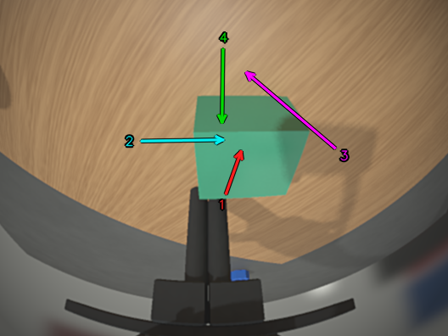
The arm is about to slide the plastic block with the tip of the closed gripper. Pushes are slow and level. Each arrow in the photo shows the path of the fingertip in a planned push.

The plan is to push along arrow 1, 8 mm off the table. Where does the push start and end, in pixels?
From [226, 193] to [241, 151]

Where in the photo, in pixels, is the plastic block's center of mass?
[244, 147]

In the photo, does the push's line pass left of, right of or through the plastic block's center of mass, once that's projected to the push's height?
Through it

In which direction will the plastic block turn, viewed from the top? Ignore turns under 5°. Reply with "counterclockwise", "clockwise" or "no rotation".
no rotation
